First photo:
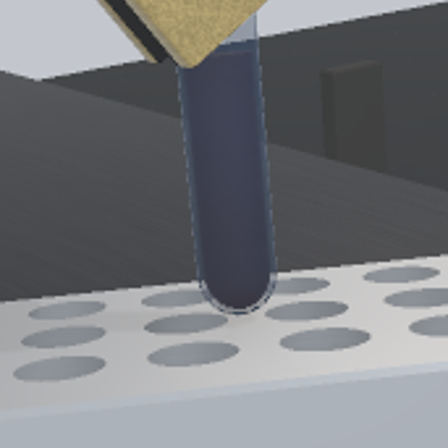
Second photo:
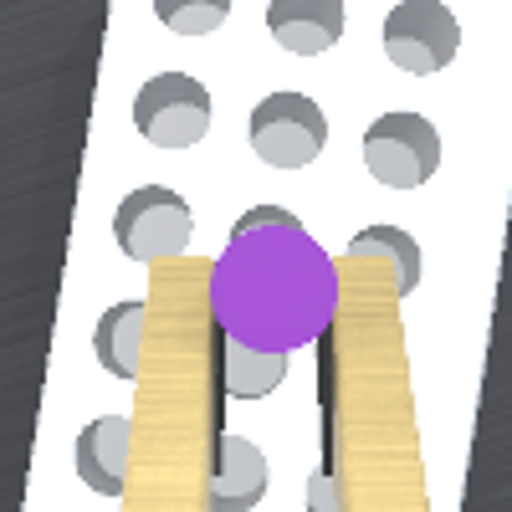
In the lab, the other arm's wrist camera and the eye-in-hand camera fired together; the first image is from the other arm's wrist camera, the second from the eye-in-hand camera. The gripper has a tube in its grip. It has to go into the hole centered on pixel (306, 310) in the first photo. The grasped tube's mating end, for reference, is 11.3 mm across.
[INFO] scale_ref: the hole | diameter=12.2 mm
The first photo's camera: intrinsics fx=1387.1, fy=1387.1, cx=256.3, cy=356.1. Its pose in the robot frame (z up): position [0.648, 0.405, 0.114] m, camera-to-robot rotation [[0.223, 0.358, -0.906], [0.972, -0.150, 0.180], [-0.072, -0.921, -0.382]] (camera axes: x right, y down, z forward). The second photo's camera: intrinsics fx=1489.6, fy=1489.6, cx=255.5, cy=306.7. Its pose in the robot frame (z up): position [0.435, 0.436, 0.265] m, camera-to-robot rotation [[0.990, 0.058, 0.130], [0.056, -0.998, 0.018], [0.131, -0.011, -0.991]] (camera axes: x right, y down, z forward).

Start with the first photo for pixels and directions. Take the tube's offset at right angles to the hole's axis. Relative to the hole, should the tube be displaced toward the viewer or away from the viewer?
Away from the viewer

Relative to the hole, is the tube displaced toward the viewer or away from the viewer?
Toward the viewer

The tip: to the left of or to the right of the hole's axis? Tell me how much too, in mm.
Left, 9.5 mm

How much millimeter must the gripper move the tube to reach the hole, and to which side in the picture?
9.5 mm to the right
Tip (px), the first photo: [240, 313]
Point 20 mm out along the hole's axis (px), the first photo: [295, 172]
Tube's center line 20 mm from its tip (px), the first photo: [228, 173]
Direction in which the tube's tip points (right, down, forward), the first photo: [0.08, 0.96, 0.26]
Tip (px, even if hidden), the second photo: [267, 309]
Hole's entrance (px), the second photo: [268, 244]
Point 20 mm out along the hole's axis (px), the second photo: [269, 233]
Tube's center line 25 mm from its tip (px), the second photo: [269, 303]
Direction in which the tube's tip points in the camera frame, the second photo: [0.00, 0.03, 1.00]
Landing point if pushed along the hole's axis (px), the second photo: [267, 309]
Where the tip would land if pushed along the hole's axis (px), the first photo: [241, 320]

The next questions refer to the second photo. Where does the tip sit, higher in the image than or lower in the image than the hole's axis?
Lower
